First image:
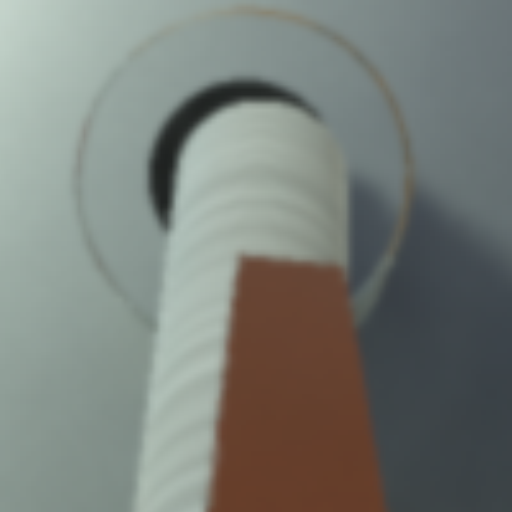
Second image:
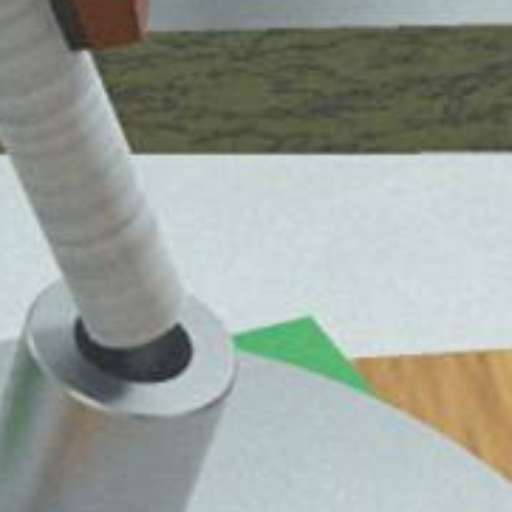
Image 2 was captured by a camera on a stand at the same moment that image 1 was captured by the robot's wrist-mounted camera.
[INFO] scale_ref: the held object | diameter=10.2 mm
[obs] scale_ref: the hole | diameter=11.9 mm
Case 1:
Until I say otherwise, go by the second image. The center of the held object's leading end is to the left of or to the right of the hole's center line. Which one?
left

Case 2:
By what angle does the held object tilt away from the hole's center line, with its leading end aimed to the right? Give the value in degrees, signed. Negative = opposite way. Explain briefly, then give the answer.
Leading end at [136, 310]
30 mm back along its center line: [31, 68]
If it were straight, that would be at [221, 60]
The difference has a component of 177.7 px to the left
At about 11.3 px/mm, that's 177.7 / 11.3 = 15.7 mm
Its back end leans asin(15.7 / 30) = 32° that way, so its leading end points to the right
Answer: 32

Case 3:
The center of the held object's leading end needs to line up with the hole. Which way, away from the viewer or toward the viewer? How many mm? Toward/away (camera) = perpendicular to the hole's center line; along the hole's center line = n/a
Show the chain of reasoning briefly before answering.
Leading end at [136, 310], hole at [133, 340]
Gap along the axis ≈ 5.0 mm
Pushed straight in, it lands at [123, 347]
Its miss has a component of 9.5 px toward the viewer
Scale that way ≈ 6.77 px/mm
Offset = 9.5 / 6.77 = 1.4 mm
Answer: away, 1.4 mm

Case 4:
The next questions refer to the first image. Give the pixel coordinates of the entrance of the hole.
[243, 174]

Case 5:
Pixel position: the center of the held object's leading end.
[262, 179]

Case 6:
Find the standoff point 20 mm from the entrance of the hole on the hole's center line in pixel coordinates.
[234, 130]

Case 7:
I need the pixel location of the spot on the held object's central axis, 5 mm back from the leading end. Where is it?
[260, 216]

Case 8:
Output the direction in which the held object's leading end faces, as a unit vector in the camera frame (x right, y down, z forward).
[-0.04, -0.26, 0.97]

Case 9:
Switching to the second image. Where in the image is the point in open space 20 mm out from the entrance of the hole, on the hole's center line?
[187, 183]

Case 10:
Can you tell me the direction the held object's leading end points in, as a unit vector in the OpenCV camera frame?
[0.40, 0.64, 0.66]

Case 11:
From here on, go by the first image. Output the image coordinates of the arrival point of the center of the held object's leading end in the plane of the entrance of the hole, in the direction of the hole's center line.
[263, 188]

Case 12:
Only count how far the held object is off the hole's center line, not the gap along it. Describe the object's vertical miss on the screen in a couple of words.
Too far down

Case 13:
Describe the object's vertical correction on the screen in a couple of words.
Move it up
